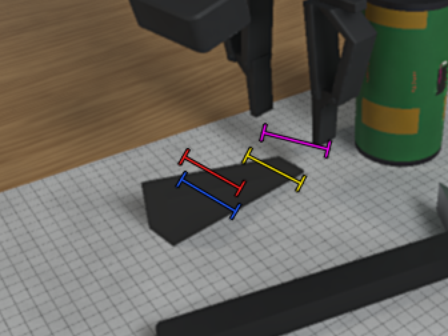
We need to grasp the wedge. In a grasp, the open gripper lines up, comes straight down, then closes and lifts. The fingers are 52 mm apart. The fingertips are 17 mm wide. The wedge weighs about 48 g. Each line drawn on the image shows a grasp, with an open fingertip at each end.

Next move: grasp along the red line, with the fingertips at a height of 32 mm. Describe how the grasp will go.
The fingers miss it, and close on air.
